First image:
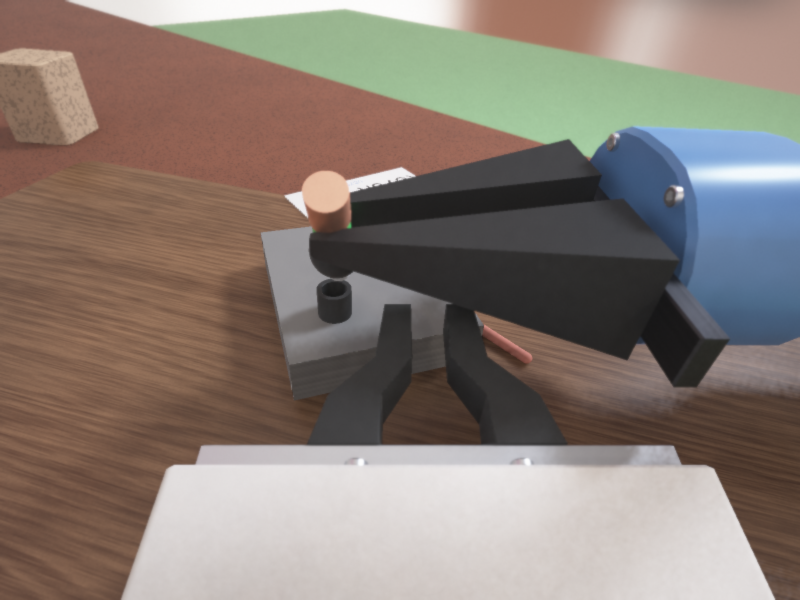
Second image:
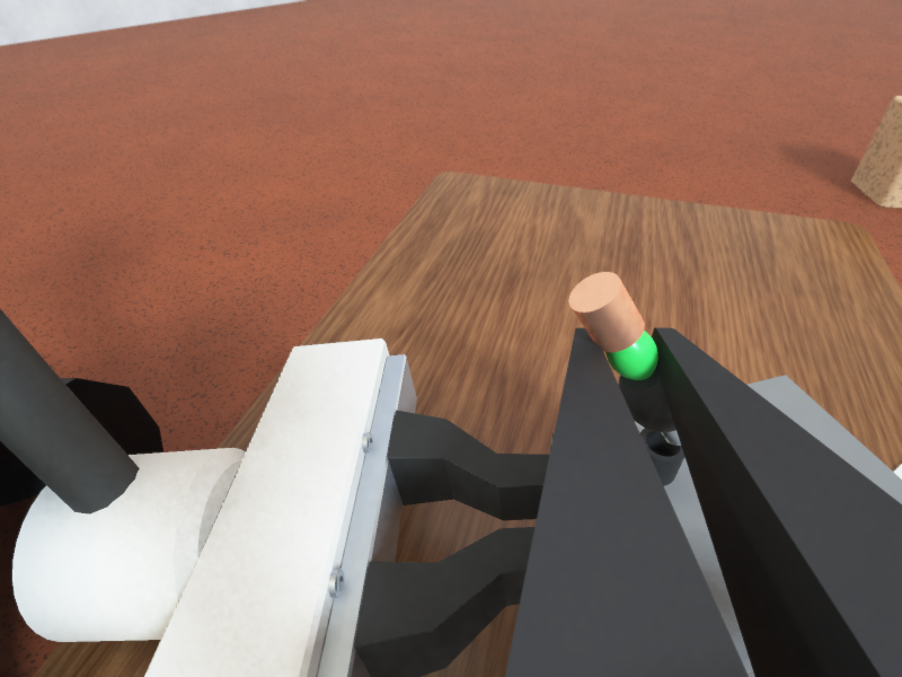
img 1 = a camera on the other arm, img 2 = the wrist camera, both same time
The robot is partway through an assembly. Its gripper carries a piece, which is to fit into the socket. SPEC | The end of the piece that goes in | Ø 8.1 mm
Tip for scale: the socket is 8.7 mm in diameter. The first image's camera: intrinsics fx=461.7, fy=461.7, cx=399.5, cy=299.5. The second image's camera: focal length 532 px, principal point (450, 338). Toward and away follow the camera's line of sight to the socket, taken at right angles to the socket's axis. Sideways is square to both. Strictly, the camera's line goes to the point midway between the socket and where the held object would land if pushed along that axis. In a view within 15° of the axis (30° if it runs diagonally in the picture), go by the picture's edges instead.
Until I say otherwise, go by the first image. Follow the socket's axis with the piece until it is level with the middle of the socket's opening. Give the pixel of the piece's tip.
(339, 285)
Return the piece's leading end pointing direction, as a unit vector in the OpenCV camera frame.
[-0.07, 0.29, 0.95]
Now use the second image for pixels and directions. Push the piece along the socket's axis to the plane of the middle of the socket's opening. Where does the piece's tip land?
(673, 447)
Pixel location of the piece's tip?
(680, 432)
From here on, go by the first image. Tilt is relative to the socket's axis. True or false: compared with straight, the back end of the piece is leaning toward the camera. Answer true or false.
true
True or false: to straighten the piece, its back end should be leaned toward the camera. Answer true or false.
false
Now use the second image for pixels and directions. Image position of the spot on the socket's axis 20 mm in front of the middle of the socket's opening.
(684, 389)
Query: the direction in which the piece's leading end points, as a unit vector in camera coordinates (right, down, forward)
[0.56, 0.63, 0.53]
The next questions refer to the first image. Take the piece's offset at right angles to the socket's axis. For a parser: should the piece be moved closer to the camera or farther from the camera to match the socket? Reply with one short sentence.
It should be moved closer to the camera.
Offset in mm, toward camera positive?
-2 mm
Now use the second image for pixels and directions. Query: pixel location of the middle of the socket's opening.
(663, 442)
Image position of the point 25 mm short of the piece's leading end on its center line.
(644, 373)
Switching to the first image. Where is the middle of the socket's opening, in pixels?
(334, 288)
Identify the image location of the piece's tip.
(339, 270)
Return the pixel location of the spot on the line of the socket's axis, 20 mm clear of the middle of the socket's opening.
(331, 239)
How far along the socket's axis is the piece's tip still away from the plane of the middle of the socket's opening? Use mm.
6 mm
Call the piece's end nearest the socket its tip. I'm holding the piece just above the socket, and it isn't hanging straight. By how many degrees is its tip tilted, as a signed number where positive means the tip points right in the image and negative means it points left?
3°
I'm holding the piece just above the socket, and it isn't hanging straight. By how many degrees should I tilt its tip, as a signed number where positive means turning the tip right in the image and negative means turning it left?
-3°
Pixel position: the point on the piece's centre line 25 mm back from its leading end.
(333, 240)
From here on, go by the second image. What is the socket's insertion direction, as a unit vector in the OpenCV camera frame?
[0.00, 0.76, 0.65]
